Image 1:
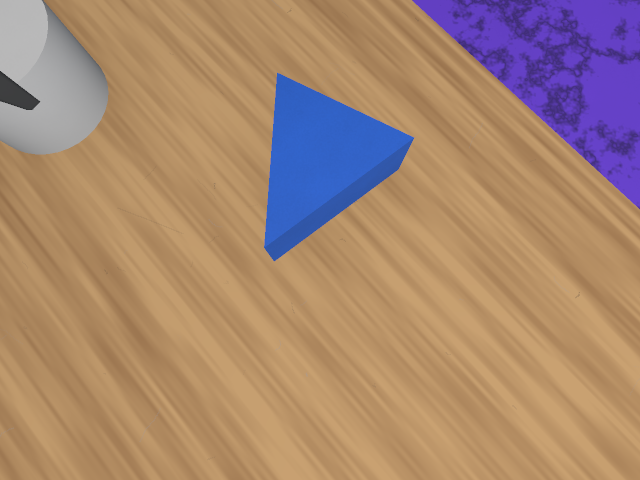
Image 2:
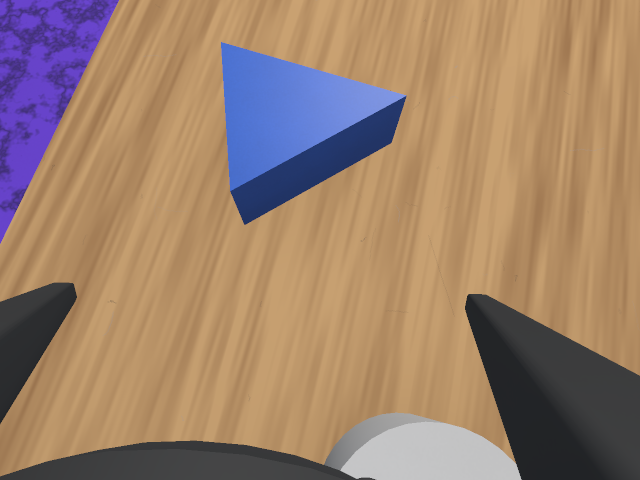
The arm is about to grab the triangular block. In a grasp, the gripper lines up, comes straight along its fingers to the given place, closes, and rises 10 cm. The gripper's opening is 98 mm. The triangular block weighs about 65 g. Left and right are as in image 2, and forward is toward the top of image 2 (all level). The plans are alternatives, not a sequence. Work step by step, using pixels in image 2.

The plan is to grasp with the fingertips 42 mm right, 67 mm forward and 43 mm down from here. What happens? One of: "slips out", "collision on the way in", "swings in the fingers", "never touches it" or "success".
Open fingertips: (267, 142) and (520, 150)
Their height above the table: 22 mm
Way in: a finger hits the triangular block at (253, 163).
Answer: collision on the way in

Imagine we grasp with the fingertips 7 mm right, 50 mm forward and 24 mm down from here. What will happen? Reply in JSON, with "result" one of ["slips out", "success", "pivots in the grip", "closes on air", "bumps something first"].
Open fingertips: (156, 158) and (449, 167)
Their height above the table: 40 mm
Way in: clear.
Between the pads: nothing. They close 6 mm short of it.
Answer: {"result": "closes on air"}
